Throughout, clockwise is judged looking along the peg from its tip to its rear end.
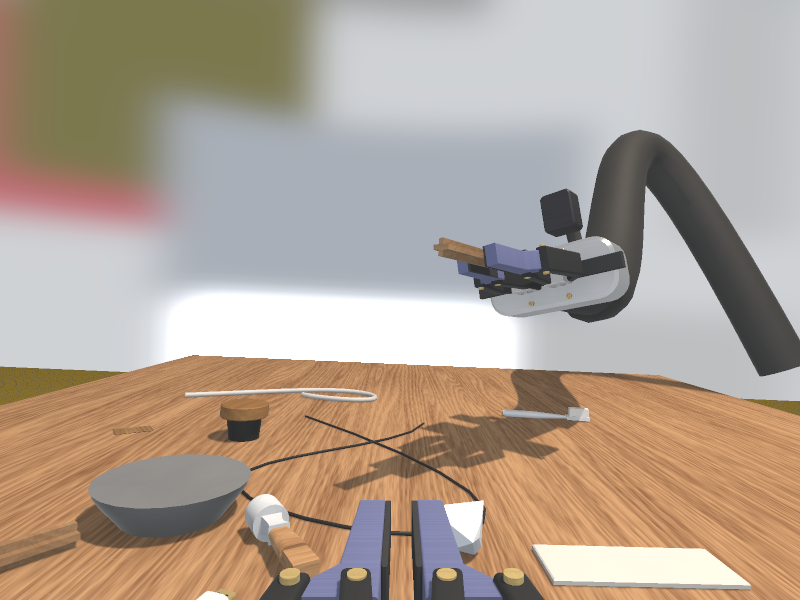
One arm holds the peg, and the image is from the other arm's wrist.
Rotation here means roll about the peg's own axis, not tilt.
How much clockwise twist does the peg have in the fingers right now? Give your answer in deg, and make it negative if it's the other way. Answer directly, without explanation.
13

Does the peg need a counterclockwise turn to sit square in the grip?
Yes

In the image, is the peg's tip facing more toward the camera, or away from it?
Toward
